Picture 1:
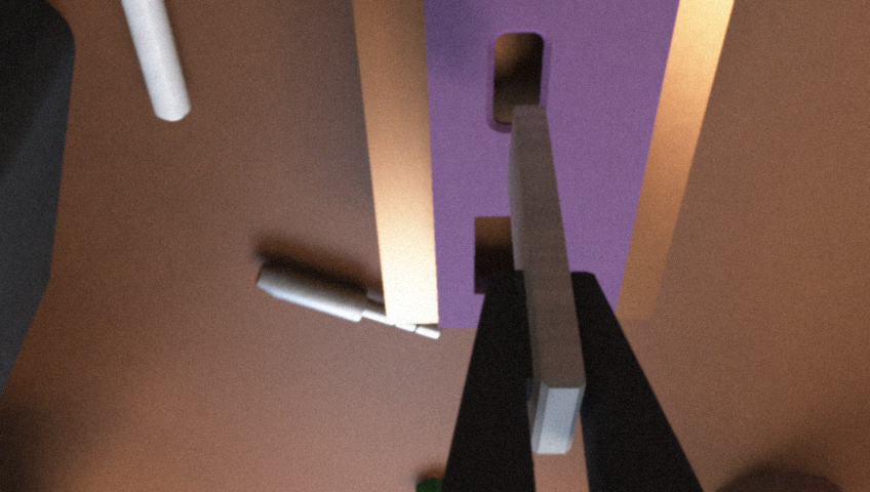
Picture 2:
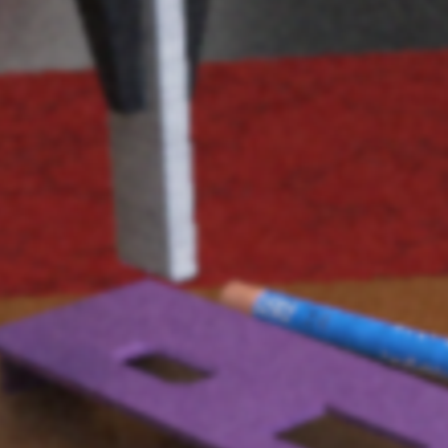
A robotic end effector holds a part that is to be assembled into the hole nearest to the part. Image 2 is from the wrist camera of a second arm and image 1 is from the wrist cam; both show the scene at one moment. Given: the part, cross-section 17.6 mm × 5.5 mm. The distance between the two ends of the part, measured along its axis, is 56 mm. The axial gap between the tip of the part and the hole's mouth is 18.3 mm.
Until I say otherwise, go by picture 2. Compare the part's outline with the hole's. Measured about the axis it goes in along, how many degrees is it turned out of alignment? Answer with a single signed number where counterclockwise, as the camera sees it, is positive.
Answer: -1.6 degrees

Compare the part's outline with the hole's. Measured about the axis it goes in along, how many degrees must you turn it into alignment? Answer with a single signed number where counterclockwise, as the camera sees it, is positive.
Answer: +1.6 degrees

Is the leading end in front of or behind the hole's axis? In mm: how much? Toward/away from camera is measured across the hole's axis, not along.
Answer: Behind, 0.7 mm

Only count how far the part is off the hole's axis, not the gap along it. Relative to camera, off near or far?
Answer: Far

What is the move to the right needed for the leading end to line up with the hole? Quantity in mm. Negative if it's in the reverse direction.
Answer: 0.5

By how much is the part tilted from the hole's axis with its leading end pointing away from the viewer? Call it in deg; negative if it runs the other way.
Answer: 0.0
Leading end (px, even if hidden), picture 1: (525, 142)
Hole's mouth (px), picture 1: (517, 83)
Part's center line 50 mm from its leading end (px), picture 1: (553, 384)
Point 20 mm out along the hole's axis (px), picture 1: (525, 152)
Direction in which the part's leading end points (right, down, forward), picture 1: [0.00, -0.73, 0.68]
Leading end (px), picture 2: (156, 270)
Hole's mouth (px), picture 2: (164, 363)
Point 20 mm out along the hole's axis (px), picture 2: (158, 262)
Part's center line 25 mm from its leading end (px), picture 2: (148, 138)
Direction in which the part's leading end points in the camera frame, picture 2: [0.05, 0.90, 0.42]
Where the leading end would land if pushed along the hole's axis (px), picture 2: (161, 361)
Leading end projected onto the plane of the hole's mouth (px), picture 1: (518, 79)
